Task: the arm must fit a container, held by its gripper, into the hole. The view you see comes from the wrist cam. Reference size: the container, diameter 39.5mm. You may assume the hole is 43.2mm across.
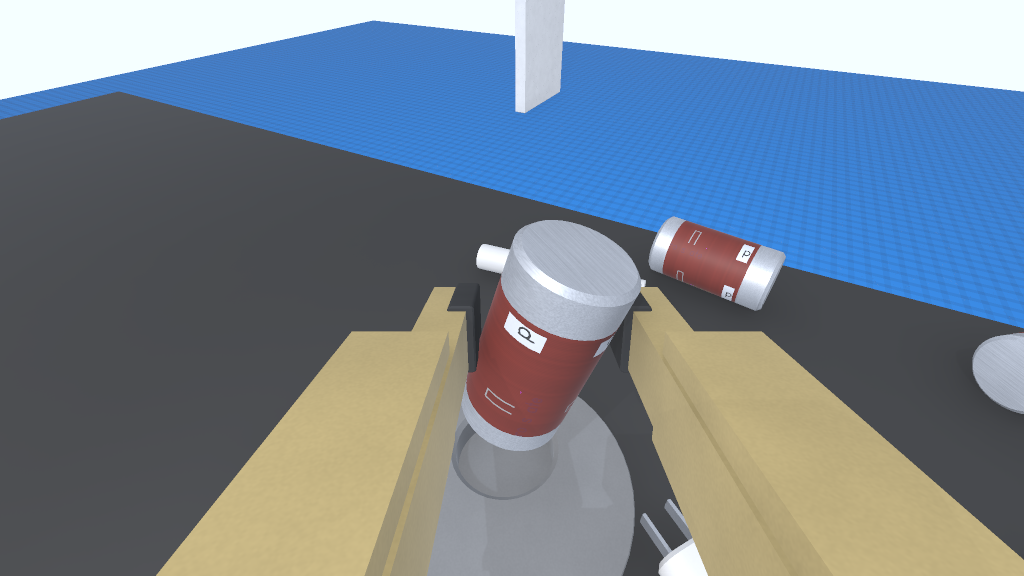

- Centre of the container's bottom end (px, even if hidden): (510, 406)
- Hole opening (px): (504, 446)
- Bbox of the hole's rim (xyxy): [455, 405, 553, 494]
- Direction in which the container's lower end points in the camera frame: [-0.29, 0.75, 0.60]
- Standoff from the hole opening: 32.6 mm
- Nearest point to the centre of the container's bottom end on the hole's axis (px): (503, 400)
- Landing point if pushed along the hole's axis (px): (511, 452)
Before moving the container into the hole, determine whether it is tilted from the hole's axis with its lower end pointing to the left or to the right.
Left
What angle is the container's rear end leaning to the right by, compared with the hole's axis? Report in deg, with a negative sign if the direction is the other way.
17
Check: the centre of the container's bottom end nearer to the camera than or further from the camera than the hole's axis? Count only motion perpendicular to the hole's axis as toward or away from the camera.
Nearer
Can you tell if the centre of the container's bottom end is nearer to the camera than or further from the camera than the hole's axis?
Nearer
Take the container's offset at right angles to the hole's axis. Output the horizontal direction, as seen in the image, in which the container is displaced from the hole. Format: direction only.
right
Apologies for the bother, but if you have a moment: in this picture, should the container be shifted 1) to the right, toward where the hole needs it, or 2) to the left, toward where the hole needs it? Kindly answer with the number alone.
2
